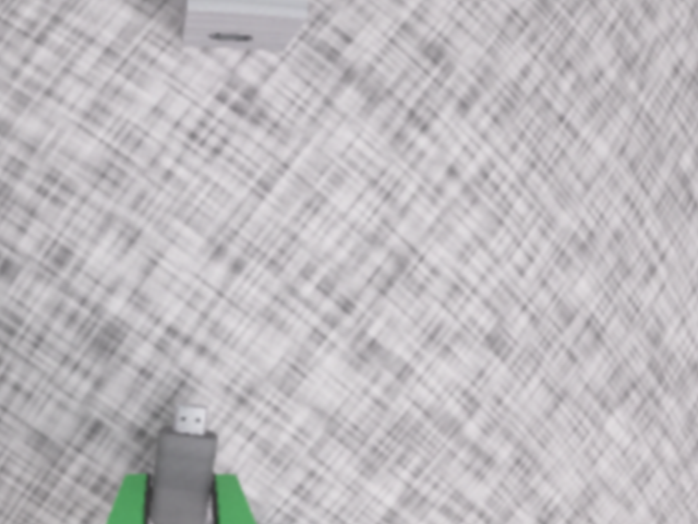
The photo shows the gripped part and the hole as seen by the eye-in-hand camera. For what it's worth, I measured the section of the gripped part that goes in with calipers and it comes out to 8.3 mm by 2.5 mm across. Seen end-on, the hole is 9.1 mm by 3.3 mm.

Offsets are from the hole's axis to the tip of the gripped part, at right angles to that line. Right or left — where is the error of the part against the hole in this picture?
Left
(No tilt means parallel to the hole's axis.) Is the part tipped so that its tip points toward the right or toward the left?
Its tip points toward the right.
